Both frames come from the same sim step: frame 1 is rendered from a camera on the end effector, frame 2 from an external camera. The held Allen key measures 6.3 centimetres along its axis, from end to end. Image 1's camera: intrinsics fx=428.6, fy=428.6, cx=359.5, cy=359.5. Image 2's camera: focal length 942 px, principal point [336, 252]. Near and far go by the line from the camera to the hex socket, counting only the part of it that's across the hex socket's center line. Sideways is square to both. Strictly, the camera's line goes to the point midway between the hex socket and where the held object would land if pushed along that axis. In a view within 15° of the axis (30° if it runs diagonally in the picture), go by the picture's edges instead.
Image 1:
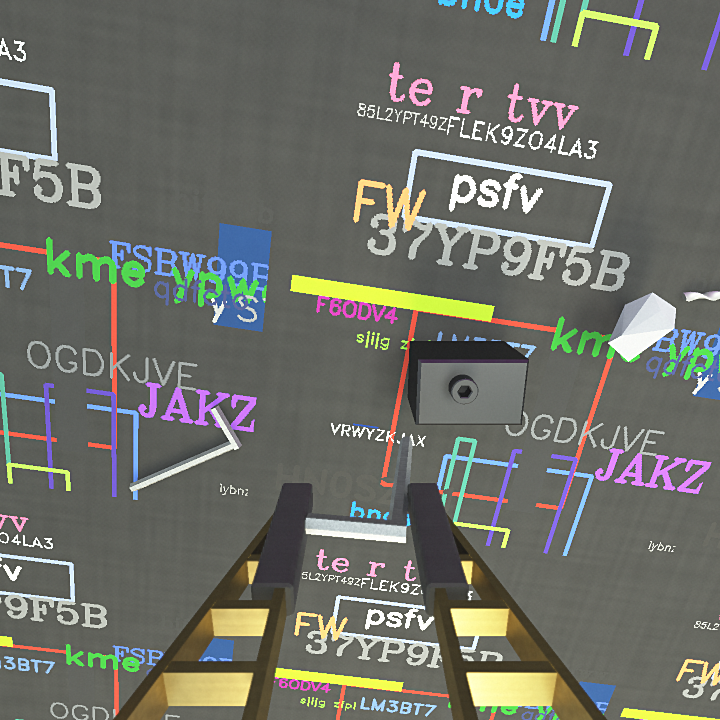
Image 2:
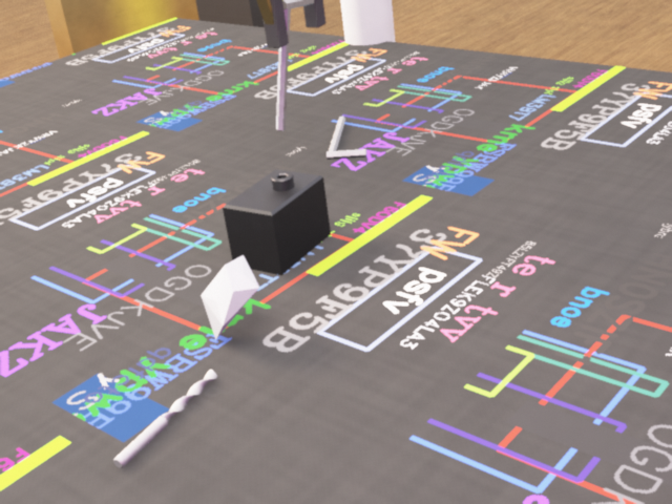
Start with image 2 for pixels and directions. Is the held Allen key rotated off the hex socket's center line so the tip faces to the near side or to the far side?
Near side
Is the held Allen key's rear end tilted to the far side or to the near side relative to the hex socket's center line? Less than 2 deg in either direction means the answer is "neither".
Far side
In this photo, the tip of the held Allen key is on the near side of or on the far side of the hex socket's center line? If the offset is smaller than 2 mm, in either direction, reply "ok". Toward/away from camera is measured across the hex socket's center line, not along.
Far side
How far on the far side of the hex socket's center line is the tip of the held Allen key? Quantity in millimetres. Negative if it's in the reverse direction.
28
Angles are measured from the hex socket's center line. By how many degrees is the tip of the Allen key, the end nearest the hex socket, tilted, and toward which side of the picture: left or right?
11° to the left
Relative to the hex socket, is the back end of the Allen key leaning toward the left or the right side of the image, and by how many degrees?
Toward the right side, 11 degrees
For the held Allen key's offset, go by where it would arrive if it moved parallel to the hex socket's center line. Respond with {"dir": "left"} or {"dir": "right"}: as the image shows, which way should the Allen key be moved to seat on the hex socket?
{"dir": "left"}
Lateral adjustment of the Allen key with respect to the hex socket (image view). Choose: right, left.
Left
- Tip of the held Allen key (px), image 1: [406, 441]
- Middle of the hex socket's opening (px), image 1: [465, 392]
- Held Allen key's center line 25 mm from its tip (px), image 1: [403, 468]
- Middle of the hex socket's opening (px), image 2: [281, 175]
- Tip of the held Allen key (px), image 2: [280, 129]
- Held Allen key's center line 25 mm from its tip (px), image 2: [282, 79]
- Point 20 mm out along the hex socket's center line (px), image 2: [275, 136]
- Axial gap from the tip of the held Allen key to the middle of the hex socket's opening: 13 mm
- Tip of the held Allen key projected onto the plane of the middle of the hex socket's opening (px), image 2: [284, 153]
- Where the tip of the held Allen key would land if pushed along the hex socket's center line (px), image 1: [403, 426]
